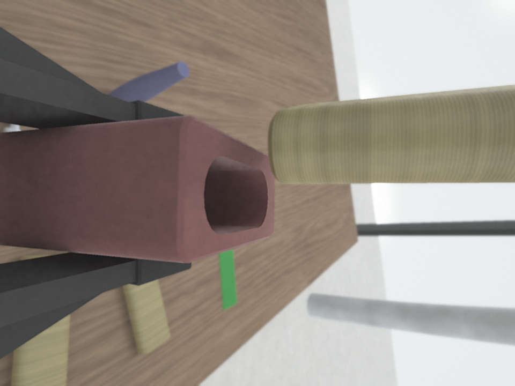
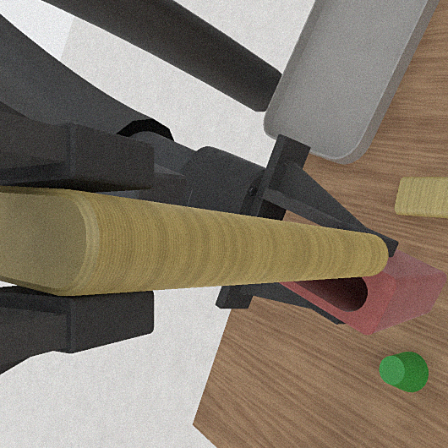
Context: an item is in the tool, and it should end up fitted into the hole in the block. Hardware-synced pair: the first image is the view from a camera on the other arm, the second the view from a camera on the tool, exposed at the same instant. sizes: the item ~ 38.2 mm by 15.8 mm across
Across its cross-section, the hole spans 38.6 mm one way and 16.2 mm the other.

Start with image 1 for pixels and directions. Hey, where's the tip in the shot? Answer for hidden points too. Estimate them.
(289, 139)
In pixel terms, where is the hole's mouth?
(243, 197)
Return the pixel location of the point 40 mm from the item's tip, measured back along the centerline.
(480, 129)
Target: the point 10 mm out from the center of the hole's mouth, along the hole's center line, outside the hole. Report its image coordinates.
(283, 197)
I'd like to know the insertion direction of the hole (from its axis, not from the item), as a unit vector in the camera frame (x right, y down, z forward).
[-0.94, -0.01, 0.34]
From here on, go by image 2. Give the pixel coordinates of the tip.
(340, 251)
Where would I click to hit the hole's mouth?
(324, 278)
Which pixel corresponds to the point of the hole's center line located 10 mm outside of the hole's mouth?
(314, 279)
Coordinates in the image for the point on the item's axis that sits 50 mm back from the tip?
(273, 248)
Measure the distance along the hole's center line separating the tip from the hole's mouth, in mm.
9.9 mm
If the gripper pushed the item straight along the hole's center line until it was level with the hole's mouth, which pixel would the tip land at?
(350, 252)
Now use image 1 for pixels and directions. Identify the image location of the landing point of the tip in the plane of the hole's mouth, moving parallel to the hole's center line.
(252, 141)
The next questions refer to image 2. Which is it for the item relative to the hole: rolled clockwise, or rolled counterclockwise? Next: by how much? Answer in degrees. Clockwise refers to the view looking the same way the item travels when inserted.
Counterclockwise, 20°
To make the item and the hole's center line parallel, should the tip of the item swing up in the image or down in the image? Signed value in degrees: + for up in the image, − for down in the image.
0
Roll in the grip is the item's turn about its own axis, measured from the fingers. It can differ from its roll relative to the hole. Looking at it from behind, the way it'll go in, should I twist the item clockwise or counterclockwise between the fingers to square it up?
counterclockwise
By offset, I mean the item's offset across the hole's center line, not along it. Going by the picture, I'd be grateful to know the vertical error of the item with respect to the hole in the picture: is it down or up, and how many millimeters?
Up, 10.5 mm
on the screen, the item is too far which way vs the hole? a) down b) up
b
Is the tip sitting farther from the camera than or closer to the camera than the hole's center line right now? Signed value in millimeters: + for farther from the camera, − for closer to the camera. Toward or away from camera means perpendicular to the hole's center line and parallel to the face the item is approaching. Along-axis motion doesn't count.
-11.2
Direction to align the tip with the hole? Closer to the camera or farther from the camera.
Farther
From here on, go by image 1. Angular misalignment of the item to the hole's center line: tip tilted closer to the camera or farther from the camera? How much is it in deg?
0°
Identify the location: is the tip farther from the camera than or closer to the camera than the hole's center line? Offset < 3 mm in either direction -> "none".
Farther
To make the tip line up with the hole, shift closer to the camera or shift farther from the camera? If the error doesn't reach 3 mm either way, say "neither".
Closer
